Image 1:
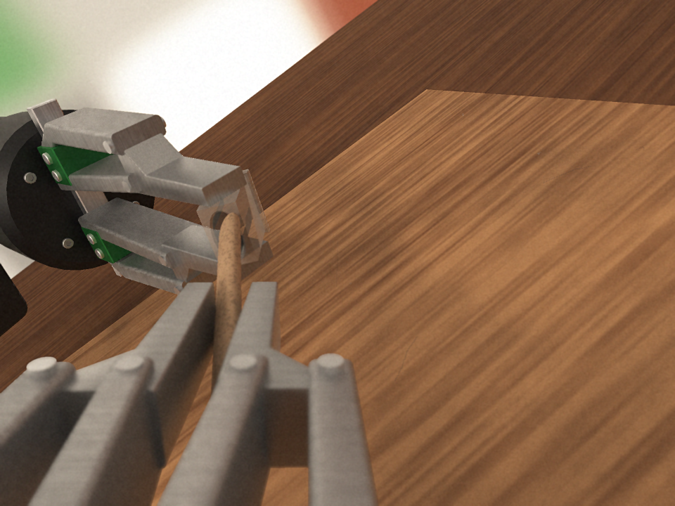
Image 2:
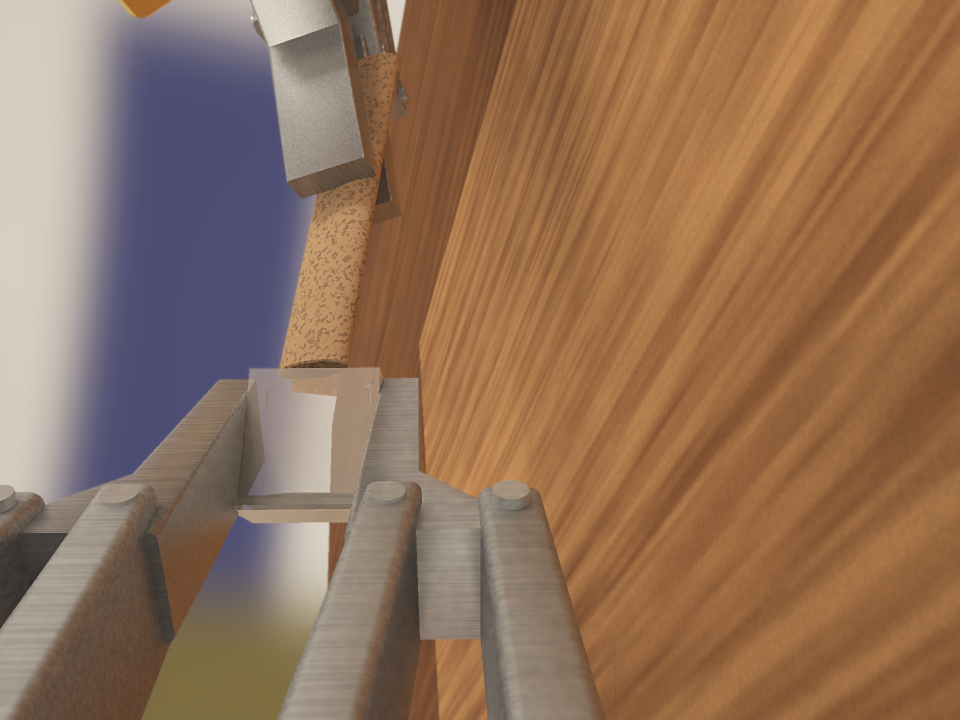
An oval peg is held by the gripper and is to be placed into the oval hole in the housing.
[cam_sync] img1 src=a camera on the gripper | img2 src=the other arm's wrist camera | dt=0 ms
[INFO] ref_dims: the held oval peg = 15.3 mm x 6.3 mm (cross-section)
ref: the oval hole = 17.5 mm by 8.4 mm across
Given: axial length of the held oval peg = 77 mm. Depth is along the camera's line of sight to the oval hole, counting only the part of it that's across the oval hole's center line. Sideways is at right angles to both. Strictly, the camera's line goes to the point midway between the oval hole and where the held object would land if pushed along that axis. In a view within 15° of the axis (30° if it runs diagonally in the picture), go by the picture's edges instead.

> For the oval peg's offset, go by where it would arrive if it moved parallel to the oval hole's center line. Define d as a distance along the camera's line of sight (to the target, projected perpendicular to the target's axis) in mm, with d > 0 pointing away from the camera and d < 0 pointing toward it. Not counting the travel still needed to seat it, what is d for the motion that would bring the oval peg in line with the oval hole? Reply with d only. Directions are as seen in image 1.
2.8
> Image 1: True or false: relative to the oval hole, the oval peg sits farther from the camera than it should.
False
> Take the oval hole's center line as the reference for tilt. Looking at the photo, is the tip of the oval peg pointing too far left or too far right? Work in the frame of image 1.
It's pointing too far left.
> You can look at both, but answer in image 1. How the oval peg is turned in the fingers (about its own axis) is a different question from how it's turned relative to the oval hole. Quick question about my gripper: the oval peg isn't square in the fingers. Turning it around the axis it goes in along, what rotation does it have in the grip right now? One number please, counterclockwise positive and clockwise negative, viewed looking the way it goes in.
-15°
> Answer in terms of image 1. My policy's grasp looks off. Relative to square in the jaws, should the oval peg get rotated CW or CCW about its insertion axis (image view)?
CCW
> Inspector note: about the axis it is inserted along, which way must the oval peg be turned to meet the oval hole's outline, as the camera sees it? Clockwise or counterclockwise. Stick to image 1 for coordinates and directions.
counterclockwise
